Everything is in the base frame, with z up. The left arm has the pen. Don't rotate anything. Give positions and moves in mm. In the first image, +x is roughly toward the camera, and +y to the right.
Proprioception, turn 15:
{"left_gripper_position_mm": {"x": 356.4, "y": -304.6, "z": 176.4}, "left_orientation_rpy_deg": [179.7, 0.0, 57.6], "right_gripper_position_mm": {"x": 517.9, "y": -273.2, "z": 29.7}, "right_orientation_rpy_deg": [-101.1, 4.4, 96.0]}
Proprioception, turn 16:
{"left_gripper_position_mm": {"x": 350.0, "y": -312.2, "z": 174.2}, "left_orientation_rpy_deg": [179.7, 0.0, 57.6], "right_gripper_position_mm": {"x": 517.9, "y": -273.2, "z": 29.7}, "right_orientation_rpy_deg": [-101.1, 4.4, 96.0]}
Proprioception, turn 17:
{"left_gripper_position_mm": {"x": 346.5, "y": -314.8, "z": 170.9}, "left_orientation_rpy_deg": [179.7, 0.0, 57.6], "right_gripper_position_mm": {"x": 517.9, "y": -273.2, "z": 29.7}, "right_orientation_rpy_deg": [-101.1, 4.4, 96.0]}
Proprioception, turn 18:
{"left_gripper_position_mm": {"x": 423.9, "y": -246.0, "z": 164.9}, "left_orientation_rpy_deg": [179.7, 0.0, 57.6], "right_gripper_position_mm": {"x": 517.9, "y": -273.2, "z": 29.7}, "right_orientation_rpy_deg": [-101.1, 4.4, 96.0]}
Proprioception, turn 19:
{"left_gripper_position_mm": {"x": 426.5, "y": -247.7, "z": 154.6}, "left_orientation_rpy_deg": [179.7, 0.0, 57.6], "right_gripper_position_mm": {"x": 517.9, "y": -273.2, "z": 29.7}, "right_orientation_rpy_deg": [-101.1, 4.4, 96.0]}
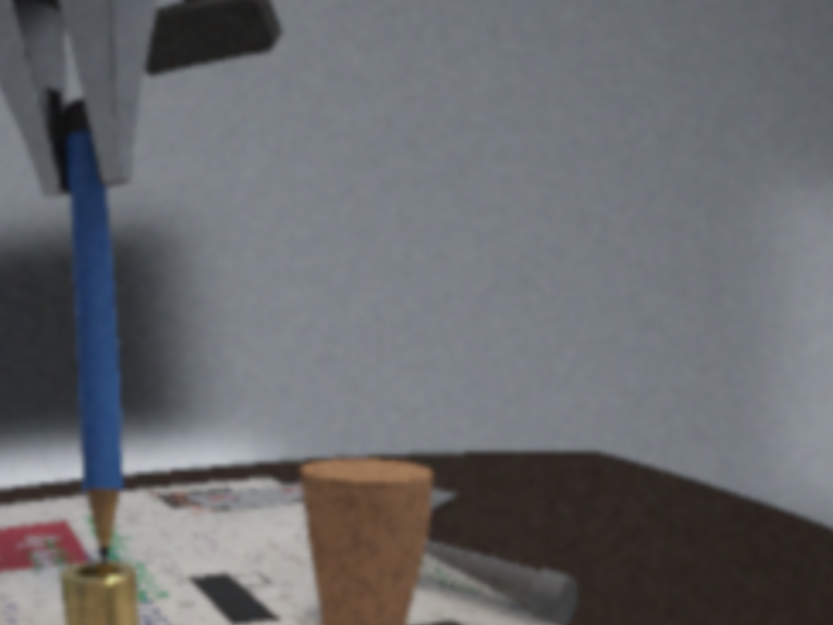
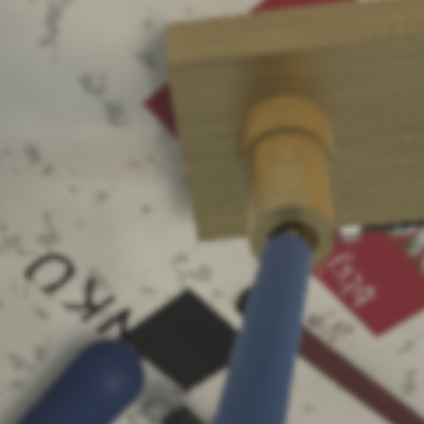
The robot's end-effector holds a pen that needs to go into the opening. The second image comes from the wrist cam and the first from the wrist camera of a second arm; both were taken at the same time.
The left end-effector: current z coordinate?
154.6 mm
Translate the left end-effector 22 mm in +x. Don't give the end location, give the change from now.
{"x": 22.0, "y": 0.0, "z": 0.0}
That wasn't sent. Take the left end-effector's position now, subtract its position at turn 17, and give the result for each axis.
{"x": 80.0, "y": 67.1, "z": -16.3}
